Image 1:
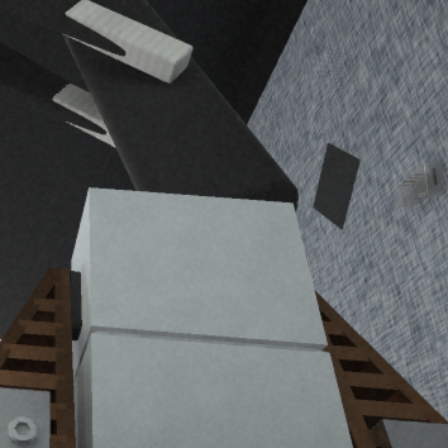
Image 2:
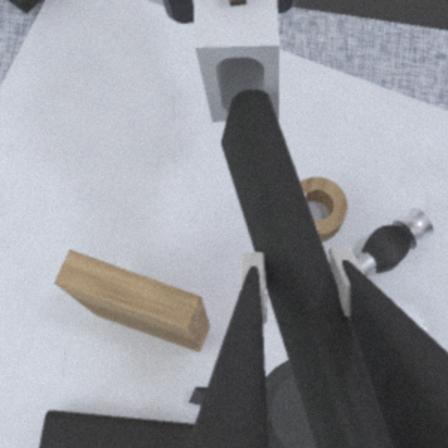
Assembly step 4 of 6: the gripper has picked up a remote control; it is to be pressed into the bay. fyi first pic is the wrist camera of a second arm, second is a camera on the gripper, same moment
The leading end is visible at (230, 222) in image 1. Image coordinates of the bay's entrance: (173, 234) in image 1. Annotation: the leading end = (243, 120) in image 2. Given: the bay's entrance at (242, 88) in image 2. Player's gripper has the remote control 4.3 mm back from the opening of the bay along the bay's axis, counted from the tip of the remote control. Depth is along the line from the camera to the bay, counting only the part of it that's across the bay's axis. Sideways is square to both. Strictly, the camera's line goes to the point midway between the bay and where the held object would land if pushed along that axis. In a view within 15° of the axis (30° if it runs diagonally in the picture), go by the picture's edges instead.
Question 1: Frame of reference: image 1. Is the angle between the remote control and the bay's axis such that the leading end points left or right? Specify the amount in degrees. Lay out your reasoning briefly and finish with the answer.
Leading end at (230, 222)
50 mm back along its center line: (164, 116)
If it were straight, that would be at (205, 79)
The difference has a component of 46.4 px left
At about 3.88 px/mm, that's 46.4 / 3.88 = 12.0 mm
Its back end leans asin(12.0 / 50) = 14° that way, so its leading end points right
Answer: right, 14°
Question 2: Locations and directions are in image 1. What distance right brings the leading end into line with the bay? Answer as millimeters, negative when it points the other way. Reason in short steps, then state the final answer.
Leading end at (230, 222), bay at (173, 234)
Gap along the axis ≈ 4.3 mm
Pushed straight in, it lands at (232, 237)
Its miss has a component of 58.5 px right
Scale that way ≈ 4.78 px/mm
Offset = 58.5 / 4.78 = 12.2 mm
Answer: -12.2
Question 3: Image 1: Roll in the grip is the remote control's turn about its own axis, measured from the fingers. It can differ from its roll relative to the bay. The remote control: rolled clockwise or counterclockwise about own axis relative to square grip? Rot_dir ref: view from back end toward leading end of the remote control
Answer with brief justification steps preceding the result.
Across its leading end, its midline runs from (166, 240) to (296, 203)
Square in the fingers, that would run from (167, 225) to (292, 219)
So it's rolled about 17° clockwise
Answer: clockwise
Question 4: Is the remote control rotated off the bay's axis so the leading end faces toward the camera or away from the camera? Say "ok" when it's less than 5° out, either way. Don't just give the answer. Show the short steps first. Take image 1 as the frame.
Leading end at (230, 222)
50 mm back along its center line: (164, 116)
If it were straight, that would be at (205, 79)
The difference has a component of 22.4 px away from the camera
At about 2.85 px/mm, that's 22.4 / 2.85 = 7.9 mm
Its back end leans asin(7.9 / 50) = 9° that way, so its leading end points toward the camera
Answer: toward
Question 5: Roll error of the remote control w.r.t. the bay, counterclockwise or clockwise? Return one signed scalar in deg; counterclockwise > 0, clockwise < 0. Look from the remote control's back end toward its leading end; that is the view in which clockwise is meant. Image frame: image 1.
-18
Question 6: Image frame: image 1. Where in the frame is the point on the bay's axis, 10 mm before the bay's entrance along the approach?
(169, 200)
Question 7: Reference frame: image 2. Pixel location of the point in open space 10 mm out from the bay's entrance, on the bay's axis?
(243, 115)
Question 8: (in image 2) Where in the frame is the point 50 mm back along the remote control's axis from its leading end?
(283, 237)
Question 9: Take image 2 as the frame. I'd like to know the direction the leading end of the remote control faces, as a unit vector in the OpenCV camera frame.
[-0.30, -0.91, 0.29]
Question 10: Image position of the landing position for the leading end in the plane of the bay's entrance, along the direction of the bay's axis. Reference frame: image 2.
(243, 109)
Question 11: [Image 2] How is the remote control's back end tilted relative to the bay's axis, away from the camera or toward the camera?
toward
